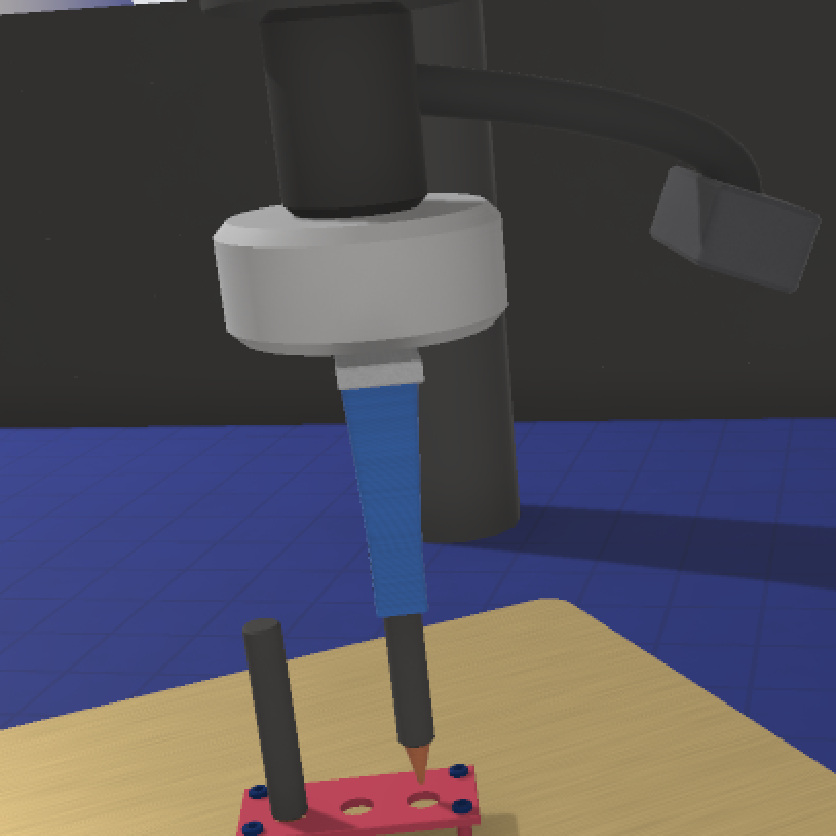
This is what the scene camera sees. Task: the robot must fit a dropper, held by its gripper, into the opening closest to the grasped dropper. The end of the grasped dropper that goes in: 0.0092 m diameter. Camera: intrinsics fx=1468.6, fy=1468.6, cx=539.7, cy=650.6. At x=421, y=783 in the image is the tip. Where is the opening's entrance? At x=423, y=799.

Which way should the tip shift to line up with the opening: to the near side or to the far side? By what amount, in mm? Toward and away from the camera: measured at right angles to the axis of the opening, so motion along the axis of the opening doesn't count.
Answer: Near side, 1.2 mm
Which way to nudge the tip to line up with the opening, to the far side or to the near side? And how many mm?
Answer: Near side, 1.2 mm
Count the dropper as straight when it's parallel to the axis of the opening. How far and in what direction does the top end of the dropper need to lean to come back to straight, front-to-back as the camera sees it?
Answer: 2.7° toward the camera
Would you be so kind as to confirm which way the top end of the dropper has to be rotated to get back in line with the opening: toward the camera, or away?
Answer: Toward
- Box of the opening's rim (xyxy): [406, 791, 440, 807]
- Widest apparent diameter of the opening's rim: 34 px
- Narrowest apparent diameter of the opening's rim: 16 px
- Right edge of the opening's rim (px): x=440, y=797
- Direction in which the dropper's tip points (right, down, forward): [0.07, 0.93, 0.35]
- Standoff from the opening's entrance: 5.6 mm
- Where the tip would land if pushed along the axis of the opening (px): x=423, y=797
